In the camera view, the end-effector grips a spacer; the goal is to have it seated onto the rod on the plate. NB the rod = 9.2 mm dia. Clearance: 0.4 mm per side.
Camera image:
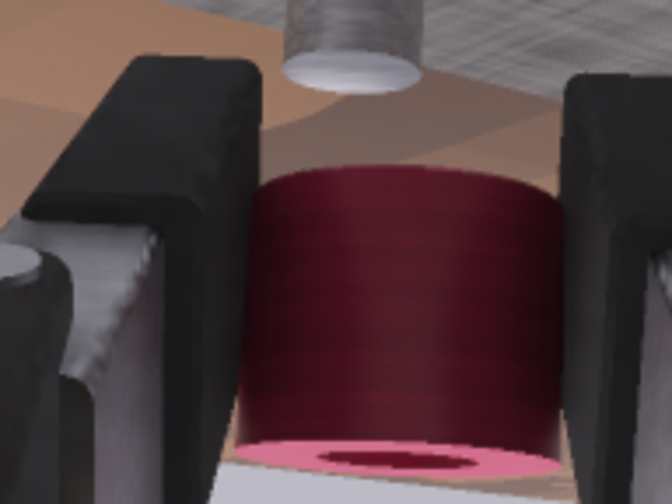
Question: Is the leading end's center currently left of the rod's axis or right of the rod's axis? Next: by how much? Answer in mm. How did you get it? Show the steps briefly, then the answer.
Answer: Leading end at (408, 203), rod at (351, 72)
Gap along the axis ≈ 8.6 mm
Pushed straight on, it lands at (413, 77)
Its miss has a component of 61.7 px right
Scale that way ≈ 15.17 px/mm
Offset = 61.7 / 15.17 = 4.1 mm
So: Right, 4.1 mm
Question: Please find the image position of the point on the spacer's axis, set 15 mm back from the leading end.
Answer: (398, 438)
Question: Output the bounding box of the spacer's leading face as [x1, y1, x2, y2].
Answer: [252, 162, 564, 238]
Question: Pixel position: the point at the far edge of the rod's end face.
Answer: (351, 93)
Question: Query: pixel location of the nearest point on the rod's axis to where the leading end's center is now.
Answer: (345, 199)
